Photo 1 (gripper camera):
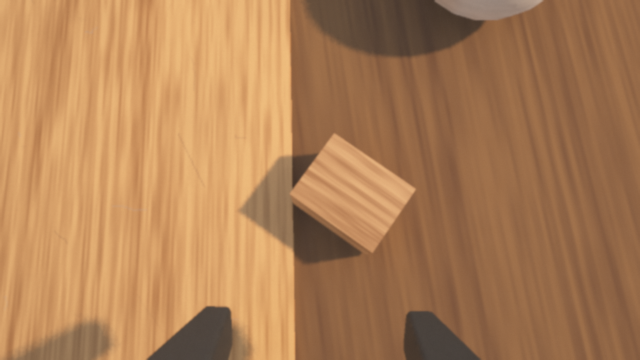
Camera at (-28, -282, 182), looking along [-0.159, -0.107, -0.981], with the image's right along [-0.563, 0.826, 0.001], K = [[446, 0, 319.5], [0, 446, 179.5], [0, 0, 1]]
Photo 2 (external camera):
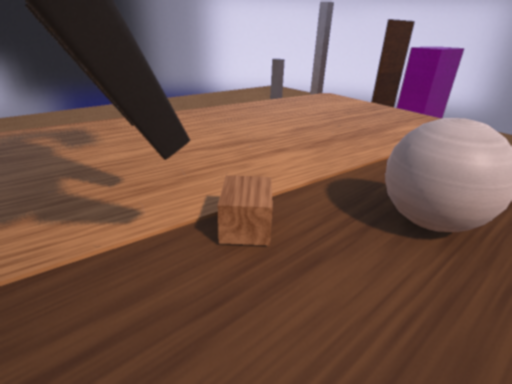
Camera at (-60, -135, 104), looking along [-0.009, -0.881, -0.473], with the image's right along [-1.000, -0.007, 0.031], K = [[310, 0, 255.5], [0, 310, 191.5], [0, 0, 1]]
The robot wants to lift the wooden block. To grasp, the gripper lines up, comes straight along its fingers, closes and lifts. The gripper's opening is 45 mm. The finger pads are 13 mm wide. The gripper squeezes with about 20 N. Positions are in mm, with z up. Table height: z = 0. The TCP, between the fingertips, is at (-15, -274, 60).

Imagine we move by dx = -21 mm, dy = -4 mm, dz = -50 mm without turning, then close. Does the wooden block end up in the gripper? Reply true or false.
false
